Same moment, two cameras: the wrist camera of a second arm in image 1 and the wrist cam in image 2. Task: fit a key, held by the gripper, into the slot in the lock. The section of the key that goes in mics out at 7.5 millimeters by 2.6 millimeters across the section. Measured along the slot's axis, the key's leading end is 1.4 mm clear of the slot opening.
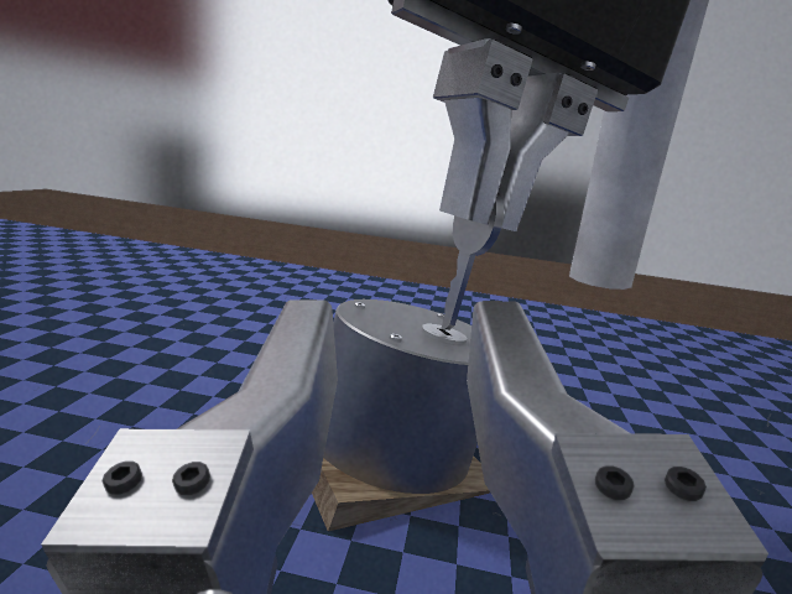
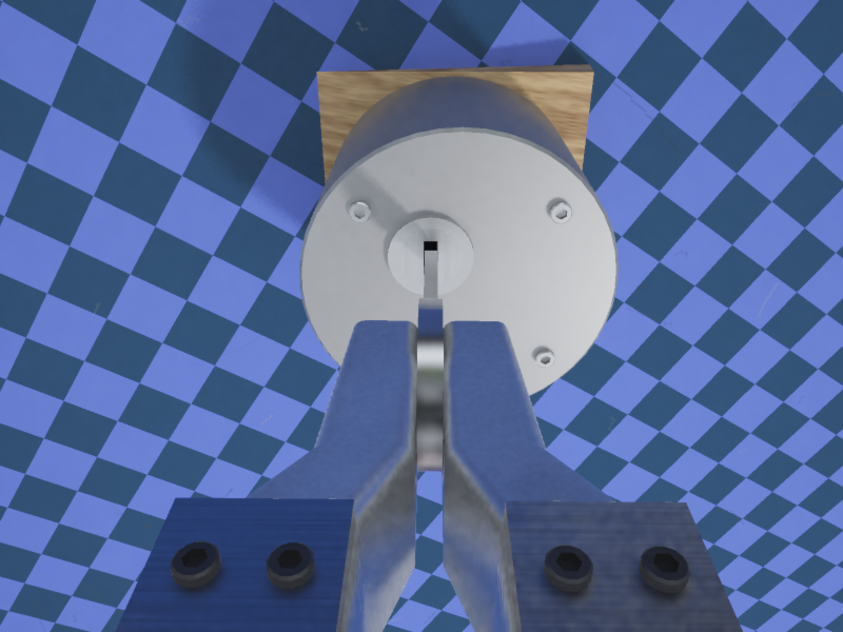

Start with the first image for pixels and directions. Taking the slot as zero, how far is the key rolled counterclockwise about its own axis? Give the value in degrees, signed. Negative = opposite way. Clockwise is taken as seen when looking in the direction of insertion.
0
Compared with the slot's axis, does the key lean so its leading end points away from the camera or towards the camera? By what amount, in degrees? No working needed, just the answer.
0°
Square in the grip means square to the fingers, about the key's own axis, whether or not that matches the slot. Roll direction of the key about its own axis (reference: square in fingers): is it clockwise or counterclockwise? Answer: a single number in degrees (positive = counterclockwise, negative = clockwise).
0
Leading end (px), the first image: (445, 328)
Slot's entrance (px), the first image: (444, 332)
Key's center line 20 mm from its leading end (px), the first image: (459, 281)
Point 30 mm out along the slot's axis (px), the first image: (465, 260)
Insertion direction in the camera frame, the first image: [-0.25, 0.94, 0.21]
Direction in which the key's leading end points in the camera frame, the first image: [-0.25, 0.95, 0.21]
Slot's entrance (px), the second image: (430, 257)
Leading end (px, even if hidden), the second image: (431, 260)
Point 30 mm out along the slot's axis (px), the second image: (430, 330)
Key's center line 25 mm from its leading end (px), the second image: (430, 320)
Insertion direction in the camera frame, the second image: [0.01, -0.50, 0.86]
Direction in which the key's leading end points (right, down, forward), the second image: [0.02, -0.50, 0.86]
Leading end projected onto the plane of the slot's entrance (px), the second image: (431, 257)
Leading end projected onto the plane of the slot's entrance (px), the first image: (444, 332)
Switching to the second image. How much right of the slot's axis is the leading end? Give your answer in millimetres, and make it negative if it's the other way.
0.1
